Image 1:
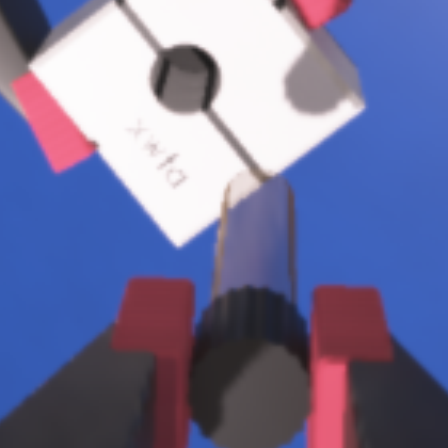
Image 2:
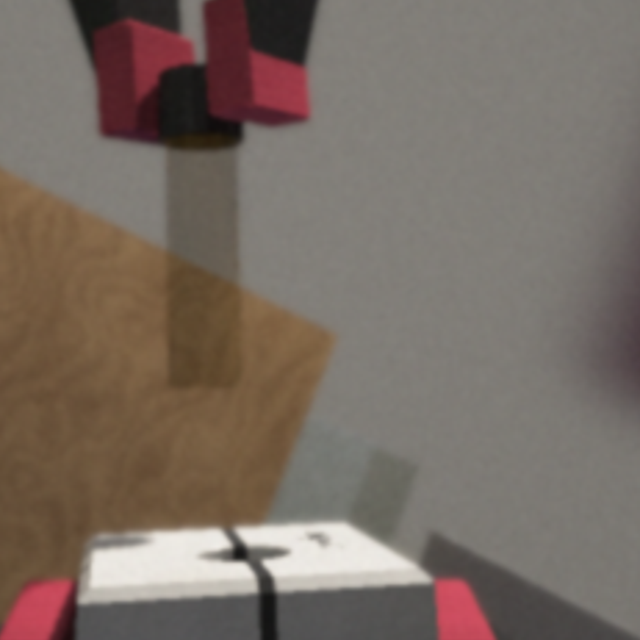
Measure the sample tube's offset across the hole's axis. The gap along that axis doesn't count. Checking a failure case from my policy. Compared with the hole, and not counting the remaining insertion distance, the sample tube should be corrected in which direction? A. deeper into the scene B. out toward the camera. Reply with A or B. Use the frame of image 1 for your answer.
B
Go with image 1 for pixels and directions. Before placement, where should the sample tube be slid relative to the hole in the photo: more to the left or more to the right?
It should be slid more to the left.
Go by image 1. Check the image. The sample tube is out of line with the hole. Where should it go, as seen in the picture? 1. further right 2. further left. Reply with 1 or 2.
2
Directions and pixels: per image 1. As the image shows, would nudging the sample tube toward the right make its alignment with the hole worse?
Yes
